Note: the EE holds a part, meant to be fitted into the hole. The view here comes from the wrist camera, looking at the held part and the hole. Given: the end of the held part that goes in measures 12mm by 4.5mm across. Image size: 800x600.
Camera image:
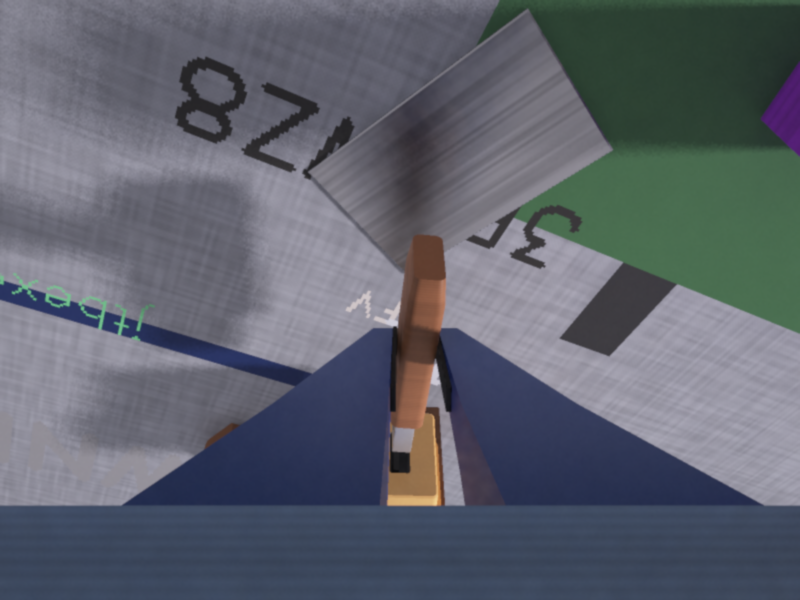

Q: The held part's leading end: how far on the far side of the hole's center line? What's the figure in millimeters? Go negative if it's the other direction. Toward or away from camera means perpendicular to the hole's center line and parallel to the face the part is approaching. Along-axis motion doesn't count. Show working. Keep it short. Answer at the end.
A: Tip at [401, 432], hole at [399, 451]
Gap along the axis ≈ 7.8 mm
Pushed straight in, it lands at [399, 451]
Its miss has a component of 0.1 px towards the camera
Scale that way ≈ 3.28 px/mm
Offset = 0.1 / 3.28 = 0.0 mm
Final answer: 0.0

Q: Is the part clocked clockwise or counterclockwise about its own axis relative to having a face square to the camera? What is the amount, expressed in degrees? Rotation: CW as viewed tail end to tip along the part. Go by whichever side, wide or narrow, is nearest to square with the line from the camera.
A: 7 degrees counterclockwise

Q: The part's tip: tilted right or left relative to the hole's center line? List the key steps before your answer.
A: Tip at [401, 432]
50 mm back along its center line: [426, 269]
If it were straight, that would be at [412, 268]
The difference has a component of 14.6 px right
At about 5.18 px/mm, that's 14.6 / 5.18 = 2.8 mm
Its tail end leans asin(2.8 / 50) = 3° that way, so its tip points left
Final answer: left
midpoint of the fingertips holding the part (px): [415, 335]
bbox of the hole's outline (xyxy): [389, 431, 410, 473]
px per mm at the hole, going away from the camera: 3.3
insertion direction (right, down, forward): [-0.04, 0.77, 0.64]
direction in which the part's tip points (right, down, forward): [-0.10, 0.76, 0.64]
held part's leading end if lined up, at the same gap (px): [401, 432]
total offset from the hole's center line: 0.1 mm
